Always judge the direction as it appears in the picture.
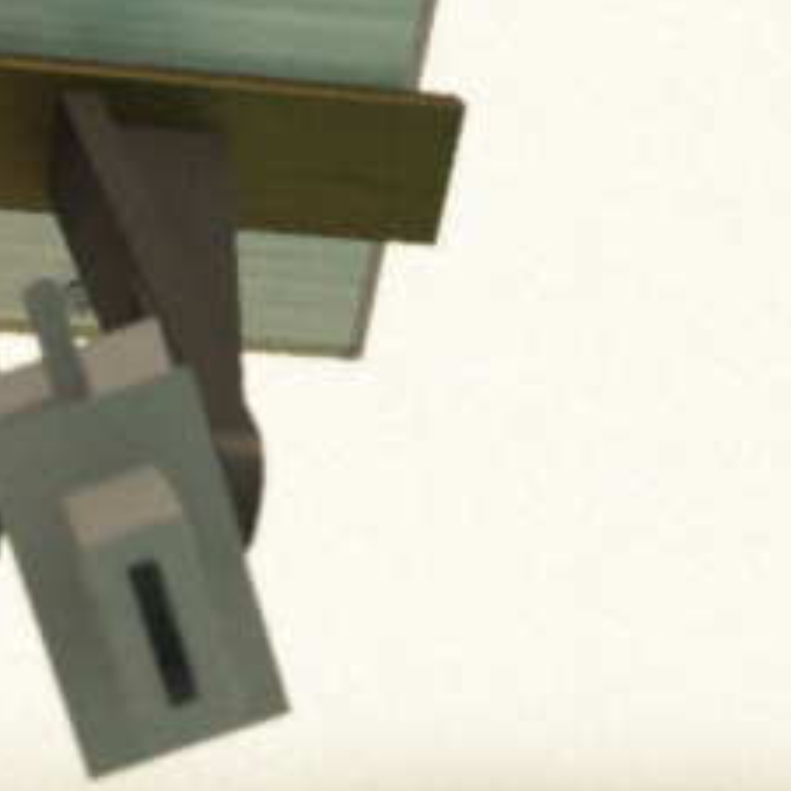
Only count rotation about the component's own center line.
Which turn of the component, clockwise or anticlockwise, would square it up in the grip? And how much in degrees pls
24 degrees clockwise

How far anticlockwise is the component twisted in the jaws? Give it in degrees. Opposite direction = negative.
24
